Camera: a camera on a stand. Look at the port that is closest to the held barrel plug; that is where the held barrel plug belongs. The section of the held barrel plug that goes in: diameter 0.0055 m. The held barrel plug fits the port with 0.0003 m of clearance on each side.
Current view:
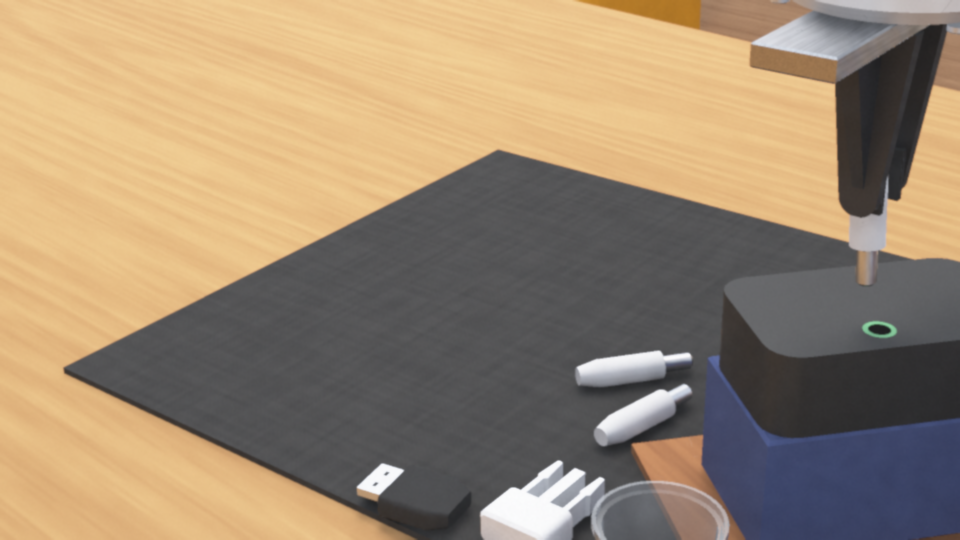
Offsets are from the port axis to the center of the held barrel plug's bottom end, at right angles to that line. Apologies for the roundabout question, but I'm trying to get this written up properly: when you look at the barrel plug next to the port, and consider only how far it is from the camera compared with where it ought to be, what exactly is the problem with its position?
It's too far from the camera

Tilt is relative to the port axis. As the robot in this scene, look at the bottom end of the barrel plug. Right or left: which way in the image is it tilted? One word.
right

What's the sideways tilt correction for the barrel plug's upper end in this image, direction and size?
Right, 4°

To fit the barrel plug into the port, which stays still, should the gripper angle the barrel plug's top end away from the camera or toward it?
Angle the top end 4 degrees toward the camera.

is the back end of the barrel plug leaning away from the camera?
yes

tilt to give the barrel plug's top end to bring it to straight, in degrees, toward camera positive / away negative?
+4°

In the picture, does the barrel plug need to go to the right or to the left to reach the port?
It needs to go to the right.
